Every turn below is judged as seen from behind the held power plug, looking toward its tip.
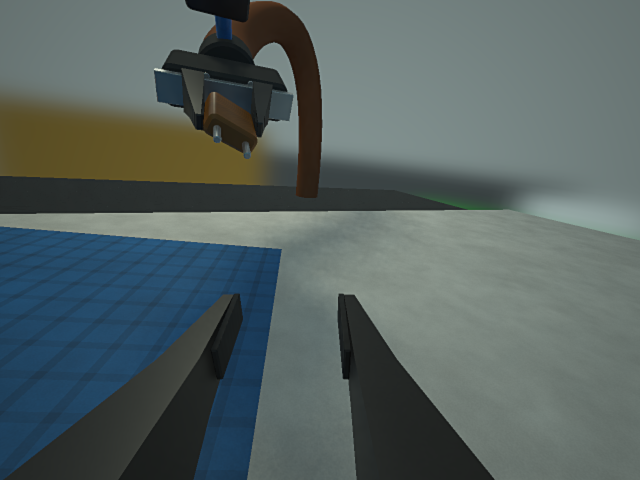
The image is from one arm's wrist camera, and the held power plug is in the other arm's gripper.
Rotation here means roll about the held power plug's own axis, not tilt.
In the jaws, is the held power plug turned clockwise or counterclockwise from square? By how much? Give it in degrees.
counterclockwise, 25°
